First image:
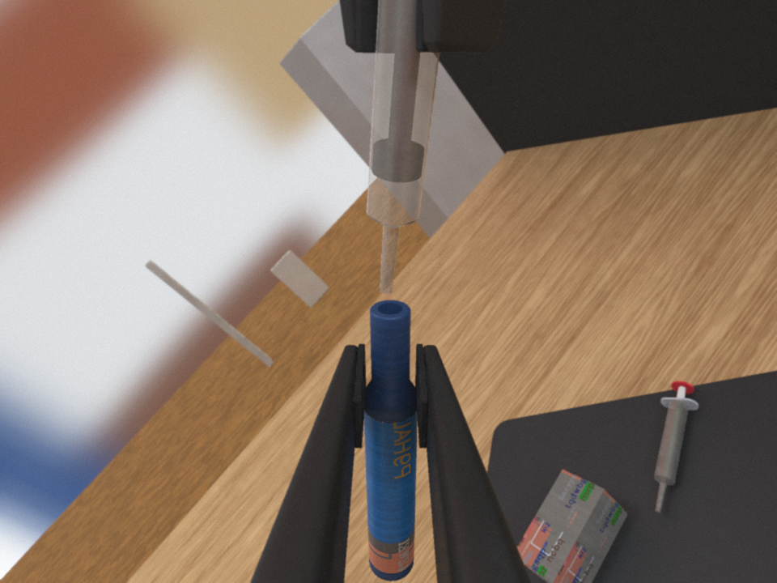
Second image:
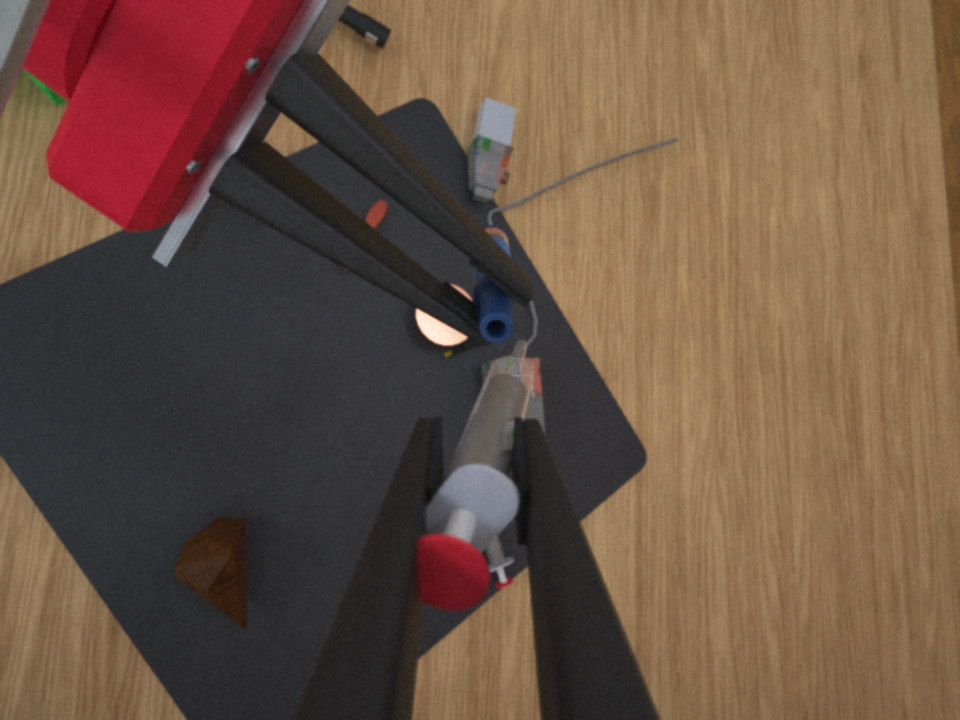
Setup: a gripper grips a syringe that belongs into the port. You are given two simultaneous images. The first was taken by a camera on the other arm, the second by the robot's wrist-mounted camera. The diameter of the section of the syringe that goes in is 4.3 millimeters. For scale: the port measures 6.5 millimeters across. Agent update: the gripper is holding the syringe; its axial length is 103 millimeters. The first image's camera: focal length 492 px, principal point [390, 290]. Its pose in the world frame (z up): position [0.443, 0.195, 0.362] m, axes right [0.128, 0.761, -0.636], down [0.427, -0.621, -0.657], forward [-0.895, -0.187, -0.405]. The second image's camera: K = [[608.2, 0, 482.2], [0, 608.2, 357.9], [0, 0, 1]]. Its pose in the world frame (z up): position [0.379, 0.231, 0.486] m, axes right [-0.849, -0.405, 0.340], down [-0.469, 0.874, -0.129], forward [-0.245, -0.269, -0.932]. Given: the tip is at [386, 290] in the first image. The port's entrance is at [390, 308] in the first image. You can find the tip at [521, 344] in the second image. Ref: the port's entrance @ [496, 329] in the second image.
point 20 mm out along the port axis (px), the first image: [389, 234]
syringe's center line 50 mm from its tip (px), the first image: [403, 101]
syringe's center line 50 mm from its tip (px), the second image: [495, 422]
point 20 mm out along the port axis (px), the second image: [497, 357]
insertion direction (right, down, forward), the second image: [0.00, -0.46, 0.89]
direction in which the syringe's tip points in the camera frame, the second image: [0.19, -0.41, 0.89]
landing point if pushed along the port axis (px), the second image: [521, 344]
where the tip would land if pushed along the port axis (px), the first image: [386, 291]
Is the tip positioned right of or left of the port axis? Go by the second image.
right
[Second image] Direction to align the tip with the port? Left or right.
left
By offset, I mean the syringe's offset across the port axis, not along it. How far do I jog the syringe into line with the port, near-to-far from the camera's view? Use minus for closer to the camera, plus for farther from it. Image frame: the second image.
-6.2 mm
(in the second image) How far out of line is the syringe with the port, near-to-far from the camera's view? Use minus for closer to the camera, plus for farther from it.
+6.2 mm
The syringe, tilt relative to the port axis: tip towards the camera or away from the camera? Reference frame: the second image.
away
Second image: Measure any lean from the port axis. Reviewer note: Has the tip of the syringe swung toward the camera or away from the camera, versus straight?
The tip has swung 4° away from the camera.
